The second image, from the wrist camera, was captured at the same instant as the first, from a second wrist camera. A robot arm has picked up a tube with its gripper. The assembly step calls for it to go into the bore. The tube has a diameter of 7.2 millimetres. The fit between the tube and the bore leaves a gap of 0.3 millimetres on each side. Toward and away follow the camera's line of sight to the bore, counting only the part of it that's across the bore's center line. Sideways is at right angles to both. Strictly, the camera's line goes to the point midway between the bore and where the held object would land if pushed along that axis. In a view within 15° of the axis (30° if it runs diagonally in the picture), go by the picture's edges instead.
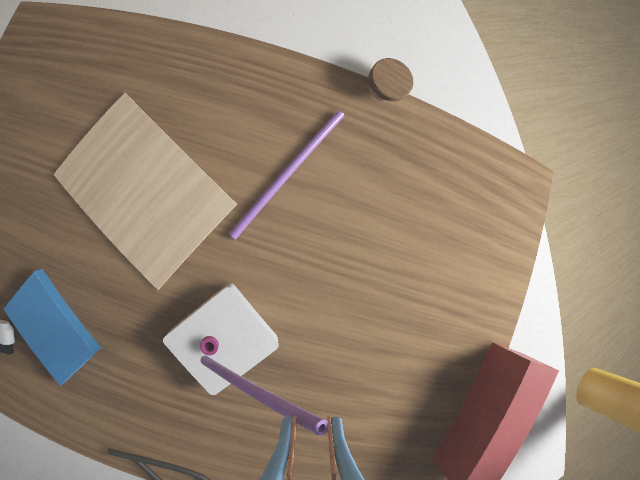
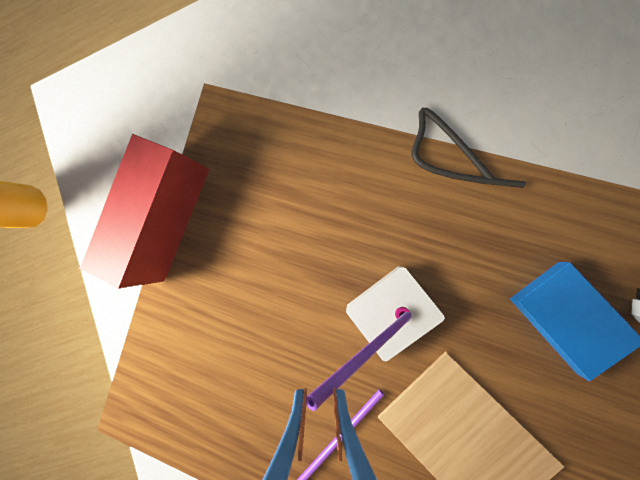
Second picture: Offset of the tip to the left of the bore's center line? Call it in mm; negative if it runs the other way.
-1
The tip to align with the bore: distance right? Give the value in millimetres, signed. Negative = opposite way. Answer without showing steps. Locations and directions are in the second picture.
-1
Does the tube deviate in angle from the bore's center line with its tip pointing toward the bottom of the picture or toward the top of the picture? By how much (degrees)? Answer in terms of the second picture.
6° up
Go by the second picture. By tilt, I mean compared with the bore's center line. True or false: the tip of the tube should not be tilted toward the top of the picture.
True
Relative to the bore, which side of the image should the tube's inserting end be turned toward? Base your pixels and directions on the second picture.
Left
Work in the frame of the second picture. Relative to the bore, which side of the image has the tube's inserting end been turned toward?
Right
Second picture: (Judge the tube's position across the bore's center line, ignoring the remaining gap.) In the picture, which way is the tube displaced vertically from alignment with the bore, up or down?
Up
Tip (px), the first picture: (204, 360)
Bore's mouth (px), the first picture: (208, 347)
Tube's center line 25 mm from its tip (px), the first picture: (217, 368)
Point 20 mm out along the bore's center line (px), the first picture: (205, 356)
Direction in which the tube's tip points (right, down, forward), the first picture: [-0.59, 0.08, 0.80]
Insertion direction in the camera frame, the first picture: [-0.14, -0.03, 0.99]
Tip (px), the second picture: (407, 315)
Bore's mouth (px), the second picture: (403, 315)
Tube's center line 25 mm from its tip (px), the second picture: (397, 325)
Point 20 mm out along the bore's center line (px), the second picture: (407, 321)
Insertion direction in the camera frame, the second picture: [0.14, 0.03, 0.99]
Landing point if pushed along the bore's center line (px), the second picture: (404, 311)
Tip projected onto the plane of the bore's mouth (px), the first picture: (208, 352)
